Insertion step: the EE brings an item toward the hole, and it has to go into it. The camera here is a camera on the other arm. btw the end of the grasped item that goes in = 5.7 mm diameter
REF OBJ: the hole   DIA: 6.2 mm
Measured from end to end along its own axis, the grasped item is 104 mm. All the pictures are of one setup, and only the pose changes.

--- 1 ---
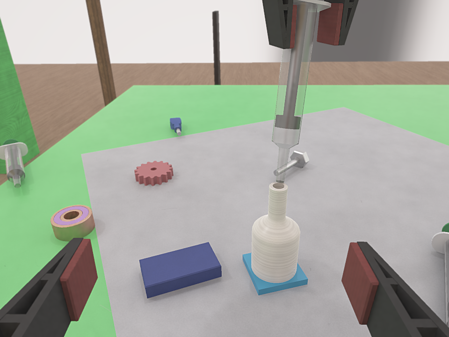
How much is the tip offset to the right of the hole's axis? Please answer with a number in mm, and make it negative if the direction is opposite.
0.7
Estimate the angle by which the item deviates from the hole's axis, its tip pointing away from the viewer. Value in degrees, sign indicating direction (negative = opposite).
-15
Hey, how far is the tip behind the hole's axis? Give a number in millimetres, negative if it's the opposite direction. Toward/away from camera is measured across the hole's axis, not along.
3.0
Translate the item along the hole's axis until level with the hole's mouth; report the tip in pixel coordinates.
(279,183)
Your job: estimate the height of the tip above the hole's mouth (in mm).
1.1

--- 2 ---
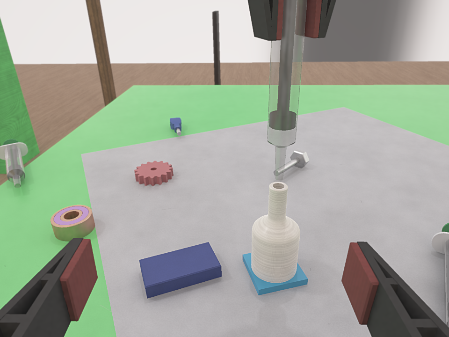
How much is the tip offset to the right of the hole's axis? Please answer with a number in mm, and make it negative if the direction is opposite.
0.0
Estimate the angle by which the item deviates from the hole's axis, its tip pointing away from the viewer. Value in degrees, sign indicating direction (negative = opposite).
0
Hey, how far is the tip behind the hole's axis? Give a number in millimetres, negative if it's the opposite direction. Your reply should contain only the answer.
0.0
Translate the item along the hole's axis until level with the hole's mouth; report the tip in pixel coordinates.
(278,185)
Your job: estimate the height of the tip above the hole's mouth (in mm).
4.7

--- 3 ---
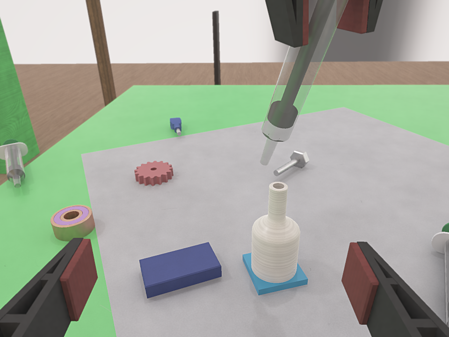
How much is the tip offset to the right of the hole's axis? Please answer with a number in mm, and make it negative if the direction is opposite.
-8.2
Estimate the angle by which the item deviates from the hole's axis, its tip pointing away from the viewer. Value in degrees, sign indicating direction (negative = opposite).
18
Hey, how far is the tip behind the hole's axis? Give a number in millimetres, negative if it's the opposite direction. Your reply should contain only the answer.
2.8
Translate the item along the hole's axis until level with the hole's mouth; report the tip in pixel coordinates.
(263,182)
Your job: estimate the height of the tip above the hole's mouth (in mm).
12.3

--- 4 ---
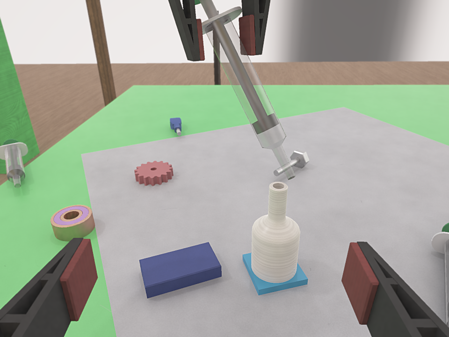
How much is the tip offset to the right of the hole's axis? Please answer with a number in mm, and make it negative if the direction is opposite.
6.5
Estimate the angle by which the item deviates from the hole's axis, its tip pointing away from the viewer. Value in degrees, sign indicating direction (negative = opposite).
-14
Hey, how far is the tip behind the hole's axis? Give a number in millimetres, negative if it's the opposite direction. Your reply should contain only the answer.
3.4
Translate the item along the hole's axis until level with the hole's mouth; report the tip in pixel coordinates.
(291,183)
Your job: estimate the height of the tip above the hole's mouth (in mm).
3.6

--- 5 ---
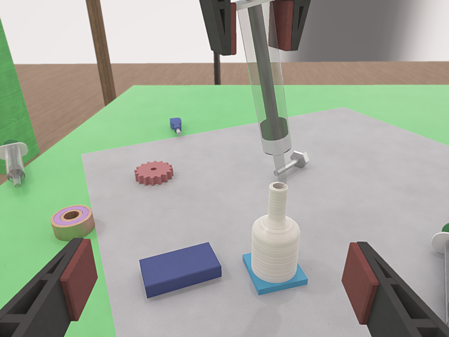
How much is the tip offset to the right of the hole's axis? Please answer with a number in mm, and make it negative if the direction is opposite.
2.1
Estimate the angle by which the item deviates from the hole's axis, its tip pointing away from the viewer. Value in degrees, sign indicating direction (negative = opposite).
7
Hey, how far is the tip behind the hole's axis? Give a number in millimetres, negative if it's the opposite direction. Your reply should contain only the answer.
-0.3
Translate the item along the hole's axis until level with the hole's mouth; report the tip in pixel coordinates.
(282,186)
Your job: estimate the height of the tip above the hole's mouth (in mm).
2.4

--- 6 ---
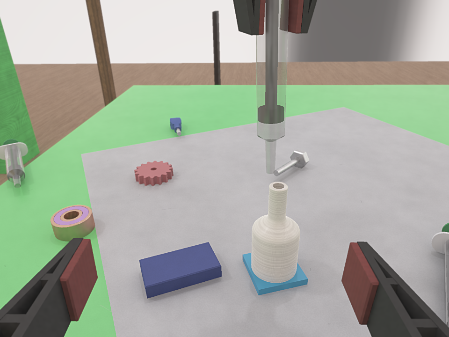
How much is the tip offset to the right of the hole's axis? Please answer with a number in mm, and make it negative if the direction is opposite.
-4.7
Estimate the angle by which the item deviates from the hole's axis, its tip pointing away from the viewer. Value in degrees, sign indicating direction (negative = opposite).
-1
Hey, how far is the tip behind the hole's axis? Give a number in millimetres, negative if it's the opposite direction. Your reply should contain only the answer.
3.1
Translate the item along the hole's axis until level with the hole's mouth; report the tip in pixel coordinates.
(269,182)
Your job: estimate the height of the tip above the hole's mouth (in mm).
6.4

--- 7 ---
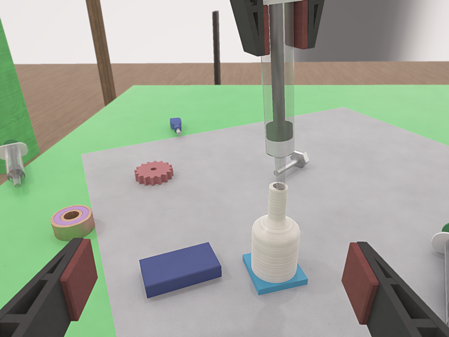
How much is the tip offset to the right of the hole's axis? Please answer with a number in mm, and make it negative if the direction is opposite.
1.4
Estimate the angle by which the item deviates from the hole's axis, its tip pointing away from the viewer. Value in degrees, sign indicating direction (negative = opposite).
1
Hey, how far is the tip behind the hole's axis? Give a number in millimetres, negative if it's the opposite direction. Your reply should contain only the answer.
-2.4
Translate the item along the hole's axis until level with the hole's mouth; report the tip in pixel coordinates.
(281,188)
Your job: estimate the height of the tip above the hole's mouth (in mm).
0.3

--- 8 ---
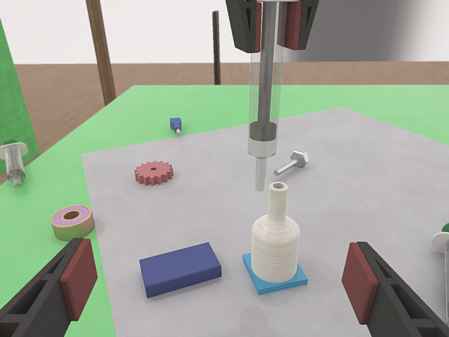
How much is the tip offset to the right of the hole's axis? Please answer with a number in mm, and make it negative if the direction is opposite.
-9.7
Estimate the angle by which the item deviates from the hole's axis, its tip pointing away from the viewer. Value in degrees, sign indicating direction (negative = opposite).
-2
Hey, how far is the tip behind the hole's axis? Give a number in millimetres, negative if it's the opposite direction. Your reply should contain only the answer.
-5.8
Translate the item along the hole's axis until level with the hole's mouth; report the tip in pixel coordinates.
(259,190)
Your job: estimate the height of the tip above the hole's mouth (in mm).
0.6
